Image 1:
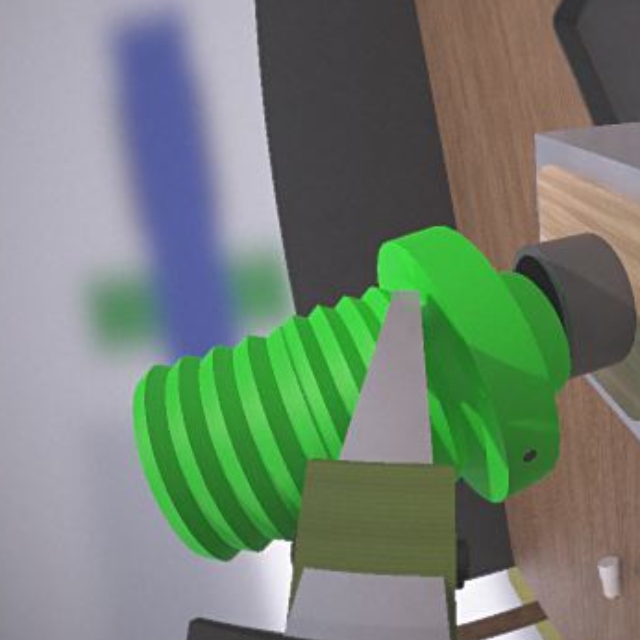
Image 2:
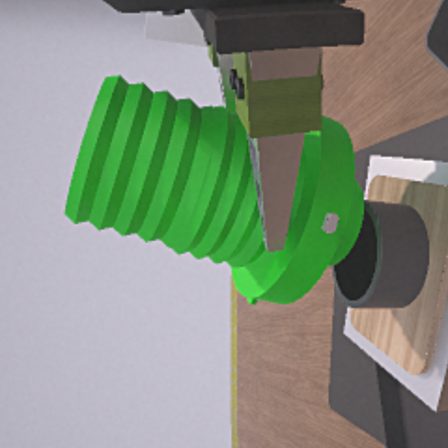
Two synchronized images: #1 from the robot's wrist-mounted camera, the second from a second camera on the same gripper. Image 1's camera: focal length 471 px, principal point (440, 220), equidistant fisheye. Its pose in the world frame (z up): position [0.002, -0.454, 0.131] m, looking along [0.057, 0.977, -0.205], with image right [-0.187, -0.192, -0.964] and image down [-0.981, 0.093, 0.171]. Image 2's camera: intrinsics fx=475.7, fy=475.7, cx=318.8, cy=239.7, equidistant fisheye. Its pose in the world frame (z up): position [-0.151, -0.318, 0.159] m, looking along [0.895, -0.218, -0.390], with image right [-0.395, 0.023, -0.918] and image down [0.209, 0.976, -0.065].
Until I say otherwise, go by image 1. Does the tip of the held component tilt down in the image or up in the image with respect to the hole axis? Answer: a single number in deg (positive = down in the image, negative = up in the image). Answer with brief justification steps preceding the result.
Tip at (530, 332)
50 mm back along its center line: (313, 423)
If it were straight, that would be at (303, 382)
The difference has a component of 40.4 px down in the image
At about 4.91 px/mm, that's 40.4 / 4.91 = 8.2 mm
Its tail end leans asin(8.2 / 50) = 9° that way, so its tip points up in the image
=> -9
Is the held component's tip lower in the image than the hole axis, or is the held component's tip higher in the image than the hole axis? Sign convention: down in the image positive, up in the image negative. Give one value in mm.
3.5
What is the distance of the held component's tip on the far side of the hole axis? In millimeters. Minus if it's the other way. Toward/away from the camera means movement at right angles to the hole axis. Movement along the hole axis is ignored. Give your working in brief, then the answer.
Image 1: tip at (530, 332), hole at (537, 315)
Image 2: tip at (337, 221), hole at (353, 253)
Let g be the gap along the axis, d the offset away from image 1's camera, and s the offset downward in image 1
s ≈ 3.5 mm
In image 1 it looks 2.5 mm out along the axis: 0.93 g + 0.36 d - 0.01 s = 2.5
In image 2 it looks -9.8 mm across the axis (down is positive): 0.91 d - 0.41 s = -9.8
Solving: g = 6.3 mm, d = -9.2 mm
=> -9.2
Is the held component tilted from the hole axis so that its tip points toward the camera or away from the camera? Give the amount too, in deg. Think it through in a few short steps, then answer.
If it were straight, the held component would be seen about 70° from end-on
It's seen about 64° from end-on
Its tail end leans 70 - 64 = 6° toward the camera, so its tip points away from the camera
=> Away, 6°
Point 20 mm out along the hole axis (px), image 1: (459, 334)
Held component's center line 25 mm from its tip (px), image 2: (266, 199)
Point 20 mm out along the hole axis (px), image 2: (294, 250)
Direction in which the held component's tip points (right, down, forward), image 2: [0.85, 0.24, 0.47]
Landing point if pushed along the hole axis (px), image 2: (354, 223)
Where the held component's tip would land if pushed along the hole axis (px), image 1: (555, 325)
